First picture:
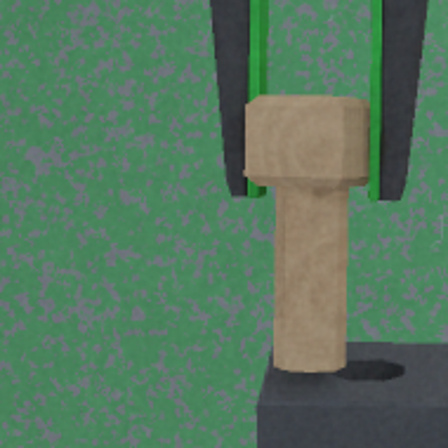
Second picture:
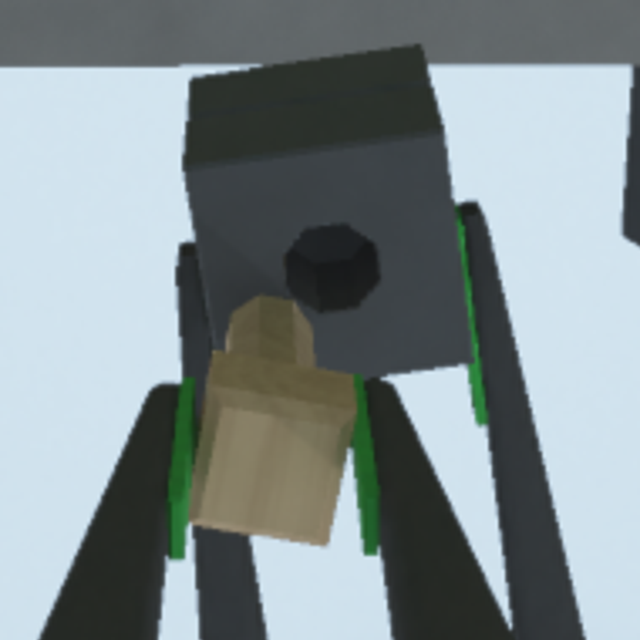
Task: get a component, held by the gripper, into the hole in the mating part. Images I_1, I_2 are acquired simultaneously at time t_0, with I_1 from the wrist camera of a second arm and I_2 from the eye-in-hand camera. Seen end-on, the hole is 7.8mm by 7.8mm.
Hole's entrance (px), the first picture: (367, 369)
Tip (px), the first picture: (309, 366)
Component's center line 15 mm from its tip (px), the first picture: (311, 219)
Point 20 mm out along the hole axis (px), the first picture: (368, 182)
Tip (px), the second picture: (268, 336)
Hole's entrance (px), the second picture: (331, 269)
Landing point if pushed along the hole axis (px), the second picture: (268, 326)
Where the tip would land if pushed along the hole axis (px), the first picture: (309, 382)
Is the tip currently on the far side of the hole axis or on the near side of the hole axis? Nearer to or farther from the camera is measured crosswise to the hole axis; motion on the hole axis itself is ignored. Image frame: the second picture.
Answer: Far side
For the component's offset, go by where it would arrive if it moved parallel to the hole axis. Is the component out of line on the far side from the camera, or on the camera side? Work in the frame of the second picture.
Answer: On the far side from the camera, 5.0 mm.
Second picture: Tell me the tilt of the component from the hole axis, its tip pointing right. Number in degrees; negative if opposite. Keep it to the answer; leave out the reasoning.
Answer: 0.0
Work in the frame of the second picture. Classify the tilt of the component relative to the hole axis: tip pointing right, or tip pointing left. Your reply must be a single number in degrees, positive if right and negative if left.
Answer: 0.0
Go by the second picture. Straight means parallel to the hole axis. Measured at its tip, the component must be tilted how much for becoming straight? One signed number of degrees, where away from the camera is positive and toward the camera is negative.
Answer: -7.4°
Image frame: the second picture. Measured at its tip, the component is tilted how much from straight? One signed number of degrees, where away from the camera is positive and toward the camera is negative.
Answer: +7.4°
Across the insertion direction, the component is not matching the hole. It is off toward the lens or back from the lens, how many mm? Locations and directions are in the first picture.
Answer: Toward the lens, 4.3 mm.
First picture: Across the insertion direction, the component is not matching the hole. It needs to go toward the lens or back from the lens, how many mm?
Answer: Back from the lens, 4.3 mm.
